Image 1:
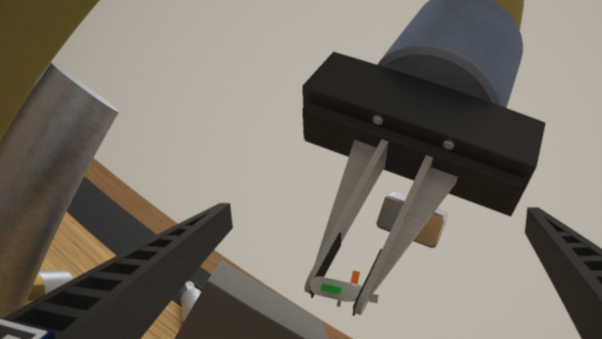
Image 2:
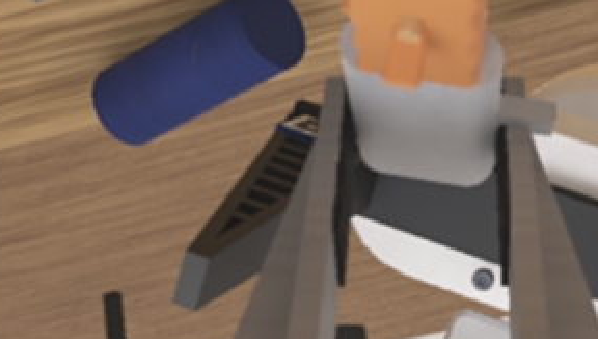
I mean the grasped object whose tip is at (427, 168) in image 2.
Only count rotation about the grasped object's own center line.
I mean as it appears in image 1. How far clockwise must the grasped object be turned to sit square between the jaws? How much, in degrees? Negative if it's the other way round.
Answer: 10
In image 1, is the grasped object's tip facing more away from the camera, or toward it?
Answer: toward
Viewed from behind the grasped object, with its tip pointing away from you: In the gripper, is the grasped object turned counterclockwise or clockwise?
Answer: clockwise
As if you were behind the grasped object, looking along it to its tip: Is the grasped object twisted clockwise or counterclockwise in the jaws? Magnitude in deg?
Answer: clockwise, 10°
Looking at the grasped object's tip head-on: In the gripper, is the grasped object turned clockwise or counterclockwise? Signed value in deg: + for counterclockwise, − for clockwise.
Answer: 10
